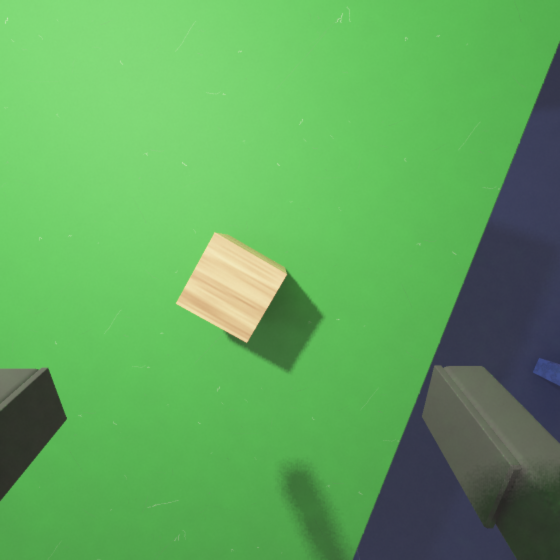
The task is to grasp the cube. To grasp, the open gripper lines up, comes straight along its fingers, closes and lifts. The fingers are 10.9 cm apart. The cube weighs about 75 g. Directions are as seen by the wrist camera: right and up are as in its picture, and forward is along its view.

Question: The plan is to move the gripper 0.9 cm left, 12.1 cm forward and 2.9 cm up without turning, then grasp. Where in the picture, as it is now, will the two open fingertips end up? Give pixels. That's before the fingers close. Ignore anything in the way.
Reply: (175, 286) and (329, 286)

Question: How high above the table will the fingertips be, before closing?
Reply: 2.2 cm

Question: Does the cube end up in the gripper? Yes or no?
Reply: Yes

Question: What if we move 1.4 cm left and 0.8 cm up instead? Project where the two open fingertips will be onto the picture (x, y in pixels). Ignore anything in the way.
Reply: (11, 365) and (380, 363)

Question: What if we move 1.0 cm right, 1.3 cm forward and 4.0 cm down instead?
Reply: (116, 497) and (436, 494)

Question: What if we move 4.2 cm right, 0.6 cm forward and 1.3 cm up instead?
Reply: (205, 344) and (549, 342)

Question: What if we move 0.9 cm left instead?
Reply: (27, 393) and (395, 391)

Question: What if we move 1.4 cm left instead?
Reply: (11, 393) and (380, 391)

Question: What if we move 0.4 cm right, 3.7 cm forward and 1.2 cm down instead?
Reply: (136, 387) and (393, 385)

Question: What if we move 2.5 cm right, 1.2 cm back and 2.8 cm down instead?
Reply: (121, 520) and (544, 516)
